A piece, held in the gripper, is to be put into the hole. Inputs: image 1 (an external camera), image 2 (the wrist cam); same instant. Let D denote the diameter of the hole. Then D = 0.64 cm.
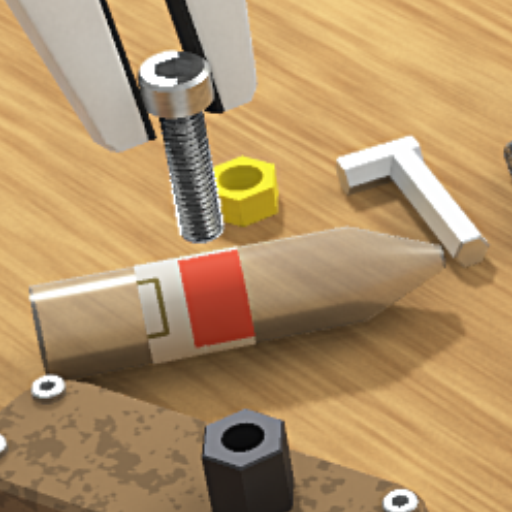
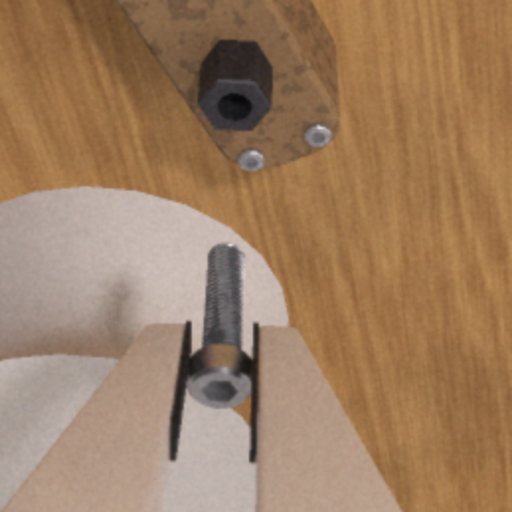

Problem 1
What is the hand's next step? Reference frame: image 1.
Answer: Move the piece 0.7 mm to the near side. Then slide it straight in.

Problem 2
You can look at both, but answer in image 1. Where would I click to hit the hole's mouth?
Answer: [242, 437]

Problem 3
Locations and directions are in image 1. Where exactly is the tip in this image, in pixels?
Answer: [202, 231]

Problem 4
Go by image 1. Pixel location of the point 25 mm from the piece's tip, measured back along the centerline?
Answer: [174, 78]

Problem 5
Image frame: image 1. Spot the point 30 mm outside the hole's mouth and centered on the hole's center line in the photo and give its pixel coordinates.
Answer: [213, 278]

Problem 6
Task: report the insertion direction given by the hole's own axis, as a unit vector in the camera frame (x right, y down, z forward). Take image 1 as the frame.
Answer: [0.00, 0.78, 0.63]

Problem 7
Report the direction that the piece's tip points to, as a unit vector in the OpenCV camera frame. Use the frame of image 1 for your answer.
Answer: [0.00, 0.78, 0.63]

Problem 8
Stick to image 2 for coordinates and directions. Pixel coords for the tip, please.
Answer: [226, 255]

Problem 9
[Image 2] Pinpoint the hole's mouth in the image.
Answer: [234, 107]

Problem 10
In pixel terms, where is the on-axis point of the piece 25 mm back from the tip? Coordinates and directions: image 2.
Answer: [220, 382]

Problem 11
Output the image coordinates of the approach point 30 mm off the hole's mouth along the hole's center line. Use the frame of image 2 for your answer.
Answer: [228, 224]

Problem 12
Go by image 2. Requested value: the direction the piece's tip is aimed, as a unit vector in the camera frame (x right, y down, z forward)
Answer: [0.01, -0.65, 0.76]

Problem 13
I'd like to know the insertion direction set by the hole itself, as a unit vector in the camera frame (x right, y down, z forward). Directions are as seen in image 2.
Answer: [0.01, -0.65, 0.76]

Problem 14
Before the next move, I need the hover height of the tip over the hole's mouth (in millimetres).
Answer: 37.7 mm

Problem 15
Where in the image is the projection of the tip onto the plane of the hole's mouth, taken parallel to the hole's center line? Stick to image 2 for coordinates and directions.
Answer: [234, 103]

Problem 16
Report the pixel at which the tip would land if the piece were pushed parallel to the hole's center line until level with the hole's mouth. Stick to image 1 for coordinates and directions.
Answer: [239, 434]

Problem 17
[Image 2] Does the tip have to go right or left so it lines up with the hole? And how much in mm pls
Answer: Right, 0.1 mm
